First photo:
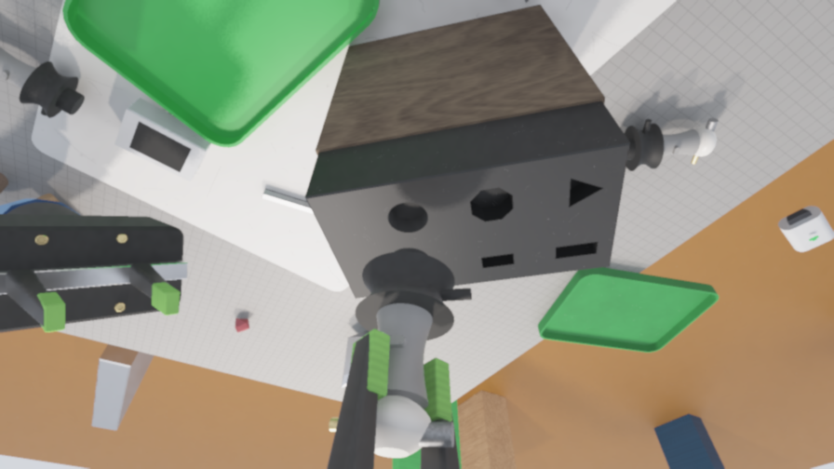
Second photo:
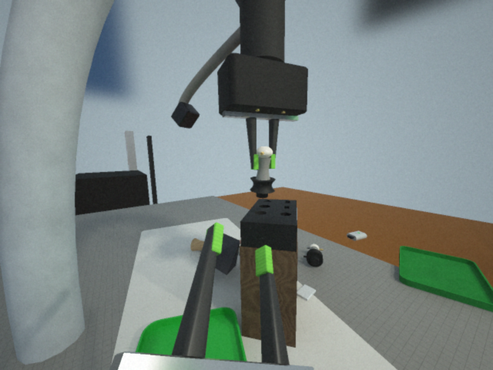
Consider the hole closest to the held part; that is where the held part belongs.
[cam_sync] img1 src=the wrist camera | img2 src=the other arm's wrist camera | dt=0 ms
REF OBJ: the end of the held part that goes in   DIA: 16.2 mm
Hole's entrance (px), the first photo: [407, 218]
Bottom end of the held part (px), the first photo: [410, 260]
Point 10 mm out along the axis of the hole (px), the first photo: [407, 235]
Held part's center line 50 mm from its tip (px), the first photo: [396, 395]
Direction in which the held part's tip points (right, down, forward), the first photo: [0.07, -0.75, 0.66]
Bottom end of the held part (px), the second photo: [261, 196]
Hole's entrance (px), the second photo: [260, 212]
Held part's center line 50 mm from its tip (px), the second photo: [263, 159]
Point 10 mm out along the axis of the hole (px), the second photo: [260, 205]
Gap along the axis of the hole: 22 mm
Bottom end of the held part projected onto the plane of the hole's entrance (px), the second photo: [262, 212]
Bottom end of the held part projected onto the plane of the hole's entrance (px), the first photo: [411, 220]
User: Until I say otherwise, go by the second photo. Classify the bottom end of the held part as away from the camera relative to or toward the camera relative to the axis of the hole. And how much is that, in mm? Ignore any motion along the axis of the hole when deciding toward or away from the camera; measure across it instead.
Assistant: Away, 1 mm
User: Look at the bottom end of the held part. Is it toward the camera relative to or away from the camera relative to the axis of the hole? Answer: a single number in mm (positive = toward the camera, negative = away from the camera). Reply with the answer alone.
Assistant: -1
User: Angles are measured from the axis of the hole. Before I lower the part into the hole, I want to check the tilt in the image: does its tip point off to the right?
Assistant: No
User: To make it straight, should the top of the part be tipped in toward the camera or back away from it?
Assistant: It should be tipped 5 degrees back away from the camera.
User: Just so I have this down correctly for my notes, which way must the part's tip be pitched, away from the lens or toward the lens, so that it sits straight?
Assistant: Toward
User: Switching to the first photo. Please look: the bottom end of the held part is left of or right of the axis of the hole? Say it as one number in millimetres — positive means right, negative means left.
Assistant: 1
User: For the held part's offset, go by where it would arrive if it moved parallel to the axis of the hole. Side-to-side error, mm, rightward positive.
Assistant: 1 mm
